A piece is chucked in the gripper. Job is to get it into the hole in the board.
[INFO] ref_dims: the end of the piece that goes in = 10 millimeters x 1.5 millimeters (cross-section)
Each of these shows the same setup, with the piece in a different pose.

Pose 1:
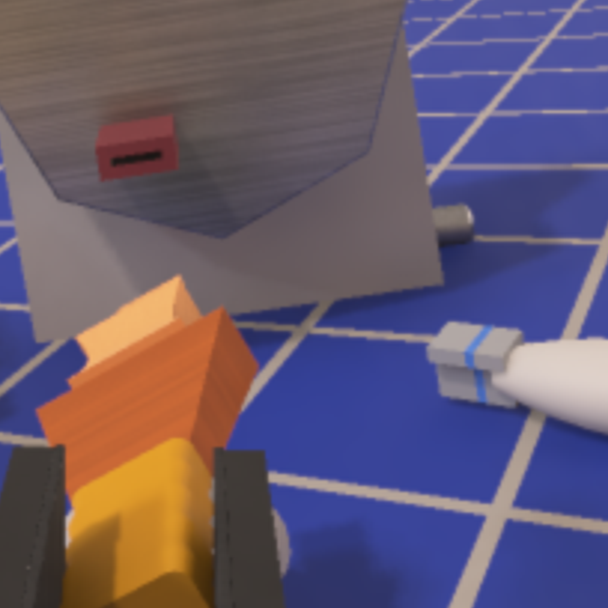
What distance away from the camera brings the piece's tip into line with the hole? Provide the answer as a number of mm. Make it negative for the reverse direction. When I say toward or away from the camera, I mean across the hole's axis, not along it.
0

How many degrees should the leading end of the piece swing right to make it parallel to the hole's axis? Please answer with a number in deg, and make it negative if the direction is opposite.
0
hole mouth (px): [136, 158]

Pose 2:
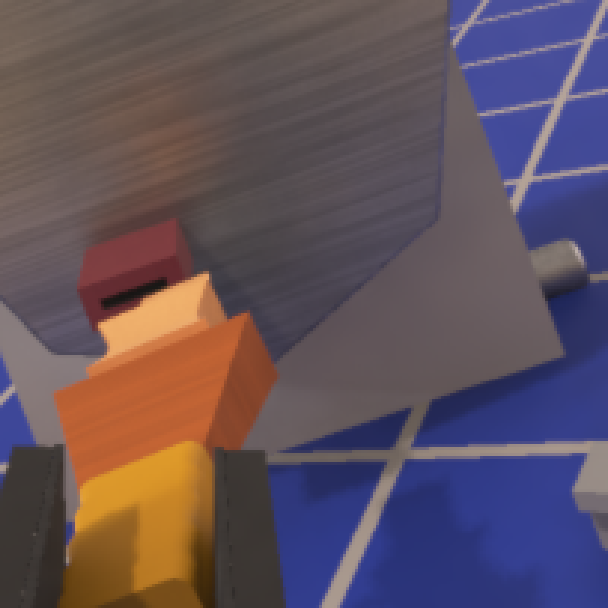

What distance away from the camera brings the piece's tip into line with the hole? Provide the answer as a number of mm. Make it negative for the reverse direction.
4

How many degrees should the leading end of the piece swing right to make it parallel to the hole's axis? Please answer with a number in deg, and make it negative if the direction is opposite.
-3
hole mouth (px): [134, 293]

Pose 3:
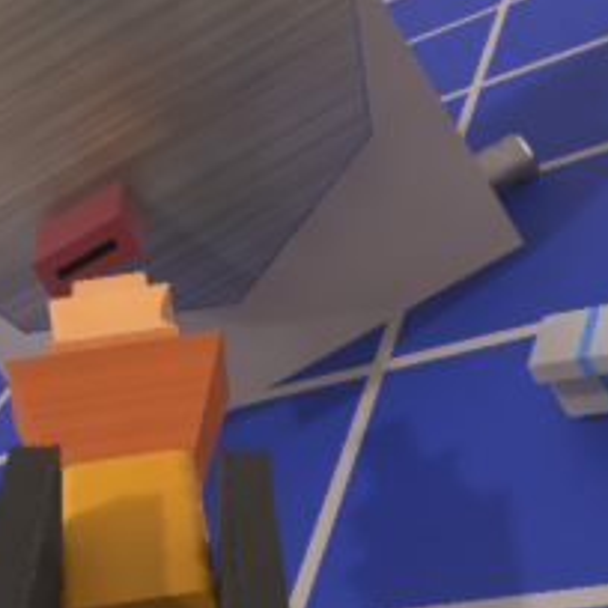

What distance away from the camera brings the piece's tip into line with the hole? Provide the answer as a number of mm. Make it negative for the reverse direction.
2

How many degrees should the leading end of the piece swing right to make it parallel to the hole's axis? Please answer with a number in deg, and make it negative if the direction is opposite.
3
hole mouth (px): [87, 259]

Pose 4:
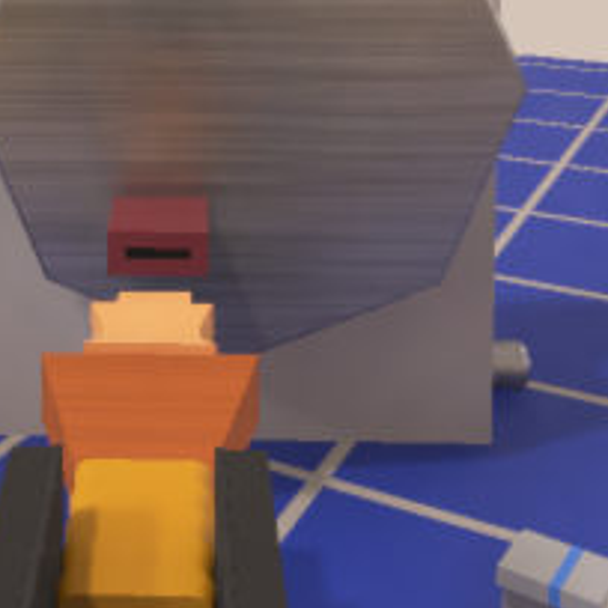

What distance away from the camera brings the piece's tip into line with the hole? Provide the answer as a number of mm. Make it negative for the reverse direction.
0

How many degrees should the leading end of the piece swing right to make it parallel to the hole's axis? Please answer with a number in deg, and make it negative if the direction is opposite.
0
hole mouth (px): [157, 253]

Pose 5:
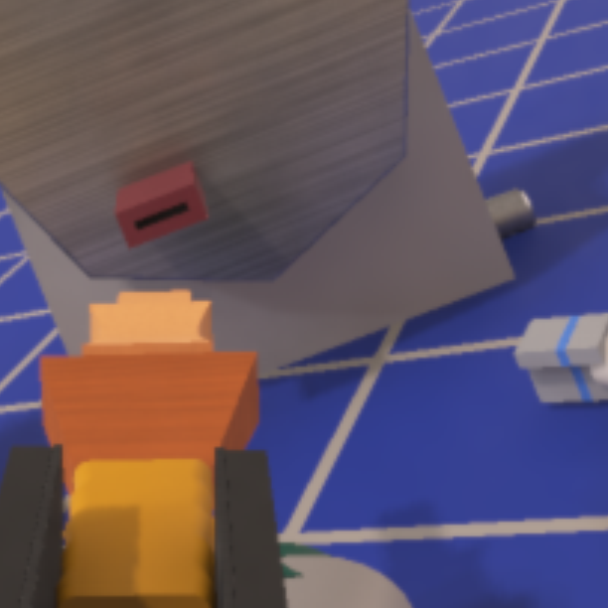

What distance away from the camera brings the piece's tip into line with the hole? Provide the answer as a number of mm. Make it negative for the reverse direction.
3

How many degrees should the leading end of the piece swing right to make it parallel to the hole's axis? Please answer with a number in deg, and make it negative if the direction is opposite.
-1
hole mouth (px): [161, 216]

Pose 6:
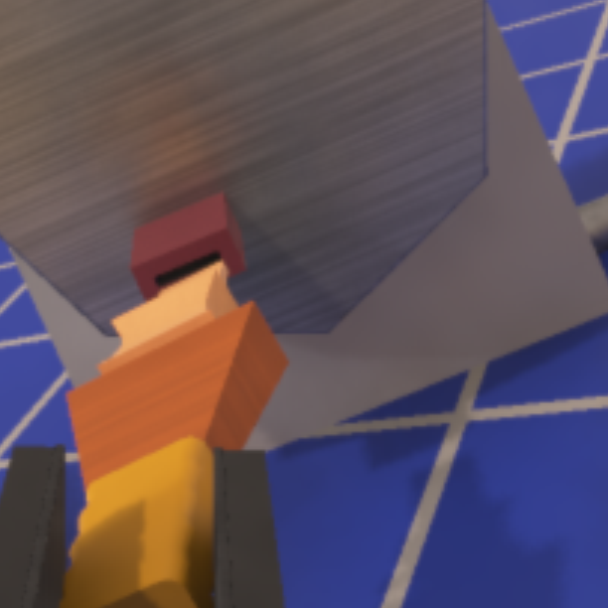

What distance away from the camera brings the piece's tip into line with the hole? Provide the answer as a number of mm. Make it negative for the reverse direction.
1

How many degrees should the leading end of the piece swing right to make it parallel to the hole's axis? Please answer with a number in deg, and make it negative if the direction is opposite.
-5
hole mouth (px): [188, 269]

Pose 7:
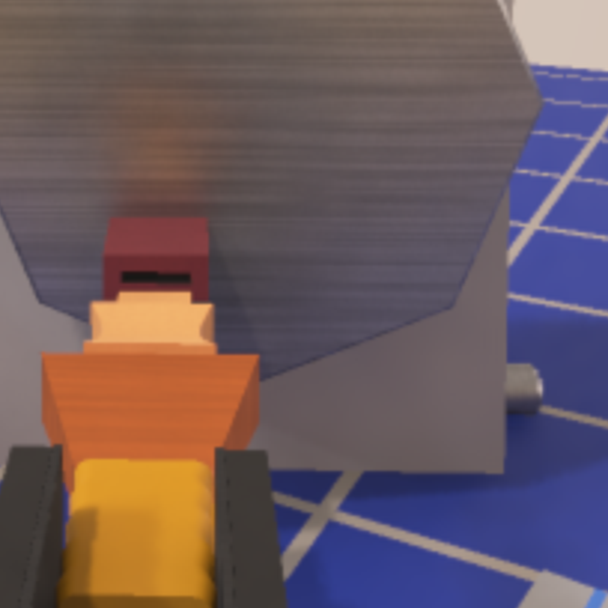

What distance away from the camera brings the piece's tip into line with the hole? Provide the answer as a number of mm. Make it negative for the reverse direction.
0

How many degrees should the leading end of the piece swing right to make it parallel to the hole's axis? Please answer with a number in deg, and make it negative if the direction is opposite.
0
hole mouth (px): [156, 277]

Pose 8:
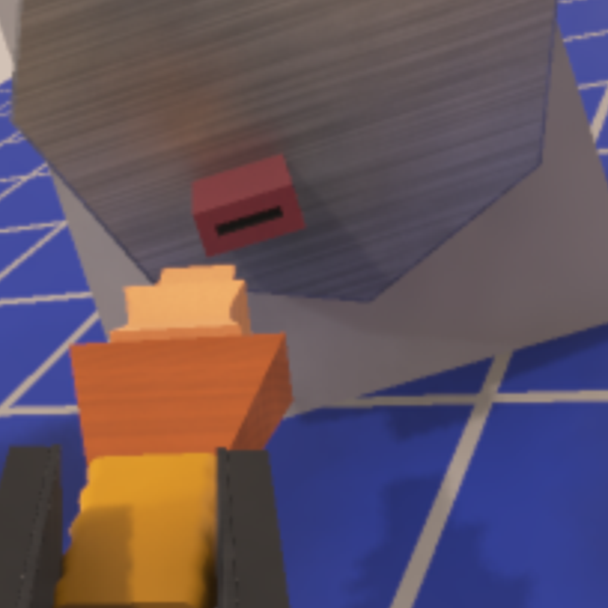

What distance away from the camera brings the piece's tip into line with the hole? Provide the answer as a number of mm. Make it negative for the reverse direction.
-2

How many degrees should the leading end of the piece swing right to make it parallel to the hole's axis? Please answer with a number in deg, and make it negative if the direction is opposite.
-6
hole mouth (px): [249, 221]
